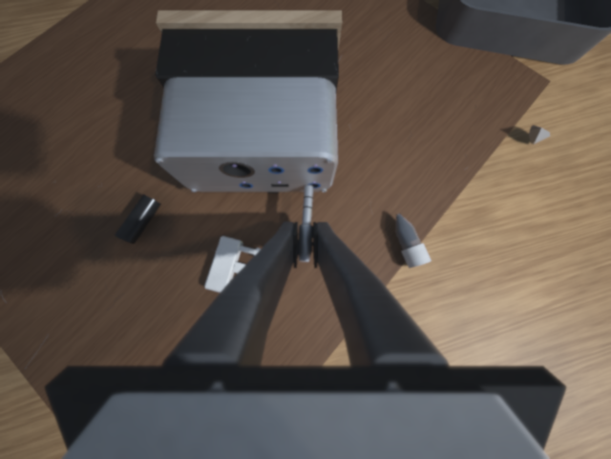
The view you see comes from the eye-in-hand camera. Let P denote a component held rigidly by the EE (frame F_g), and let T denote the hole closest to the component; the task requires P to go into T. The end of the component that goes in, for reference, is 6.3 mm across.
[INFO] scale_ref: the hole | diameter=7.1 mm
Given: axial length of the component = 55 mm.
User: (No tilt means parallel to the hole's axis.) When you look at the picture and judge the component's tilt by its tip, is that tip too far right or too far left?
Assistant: The tip is too far right.

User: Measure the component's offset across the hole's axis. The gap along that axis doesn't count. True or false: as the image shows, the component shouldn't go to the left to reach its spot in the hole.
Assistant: True

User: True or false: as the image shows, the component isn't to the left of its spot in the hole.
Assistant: False

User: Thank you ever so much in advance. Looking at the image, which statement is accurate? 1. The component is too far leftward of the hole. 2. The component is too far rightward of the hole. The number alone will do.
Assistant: 1
